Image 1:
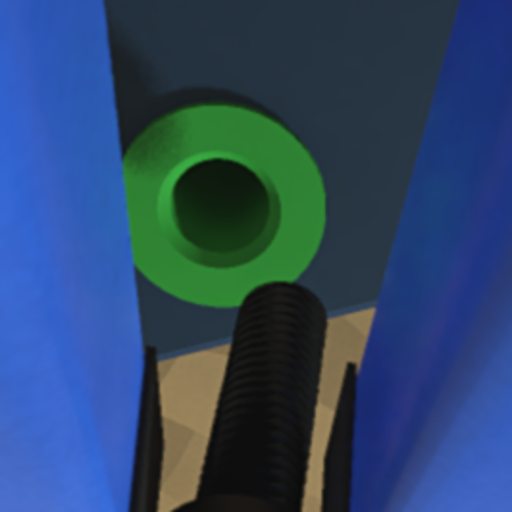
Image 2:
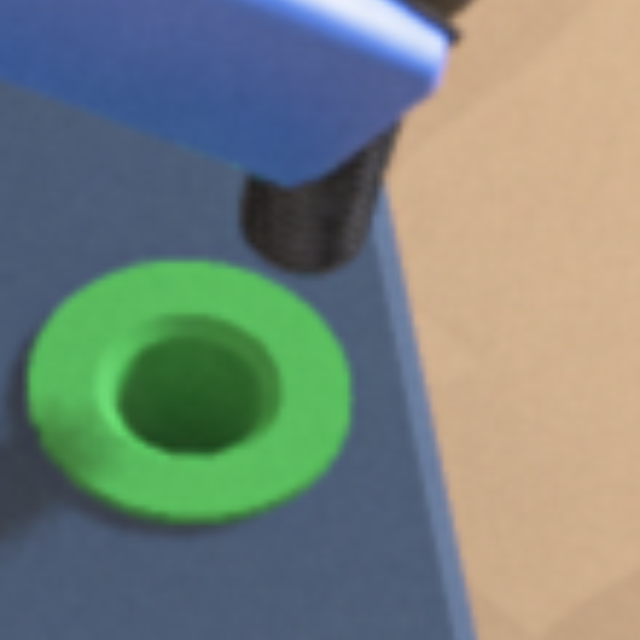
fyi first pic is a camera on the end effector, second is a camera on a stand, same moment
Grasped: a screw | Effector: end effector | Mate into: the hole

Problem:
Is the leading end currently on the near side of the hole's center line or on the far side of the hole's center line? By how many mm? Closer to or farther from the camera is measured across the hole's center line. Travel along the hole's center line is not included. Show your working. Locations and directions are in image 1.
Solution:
Image 1: leading end at (283, 317), hole at (219, 211)
Image 2: leading end at (301, 223), hole at (189, 386)
Let g be the gap along the axis, d the offset away from image 1's camera, and s the offset to the right in image 1
s ≈ 8.0 mm
In image 1 it looks 9.8 mm out along the axis: 0.42 g + 0.9 d - 0.06 s = 9.8
In image 2 it looks 12.6 mm out along the axis: 0.62 g - 0.15 d + 0.77 s = 12.6
Solving: g = 11.8 mm, d = 5.9 mm
Final answer: 5.9 mm to the far side
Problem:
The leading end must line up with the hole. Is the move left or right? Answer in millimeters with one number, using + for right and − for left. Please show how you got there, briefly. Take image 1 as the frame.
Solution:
Leading end at (283, 317), hole at (219, 211)
Gap along the axis ≈ 11.7 mm
Pushed straight in, it lands at (285, 266)
Its miss has a component of 70.8 px right
Scale that way ≈ 8.85 px/mm
Offset = 70.8 / 8.85 = 8.0 mm
Final answer: -8.0
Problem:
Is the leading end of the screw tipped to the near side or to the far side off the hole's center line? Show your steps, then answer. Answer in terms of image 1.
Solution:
Leading end at (283, 317)
20 mm back along its center line: (260, 439)
If it were straight, that would be at (278, 422)
The difference has a component of 20.2 px to the far side
At about 8.65 px/mm, that's 20.2 / 8.65 = 2.3 mm
Its rear end leans asin(2.3 / 20) = 7° that way, so its leading end points to the near side
Final answer: Near side
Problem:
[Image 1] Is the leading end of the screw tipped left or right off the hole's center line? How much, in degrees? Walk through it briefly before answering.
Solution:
Leading end at (283, 317)
20 mm back along its center line: (260, 439)
If it were straight, that would be at (278, 422)
The difference has a component of 16.0 px left
At about 10.42 px/mm, that's 16.0 / 10.42 = 1.5 mm
Its rear end leans asin(1.5 / 20) = 4° that way, so its leading end points right
Final answer: 4 deg right
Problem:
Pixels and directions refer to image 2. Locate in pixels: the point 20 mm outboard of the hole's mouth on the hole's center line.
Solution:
(203, 214)
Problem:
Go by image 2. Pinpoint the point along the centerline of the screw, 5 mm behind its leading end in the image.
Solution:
(312, 186)
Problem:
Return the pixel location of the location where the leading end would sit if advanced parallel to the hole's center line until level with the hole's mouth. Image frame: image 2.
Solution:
(292, 323)
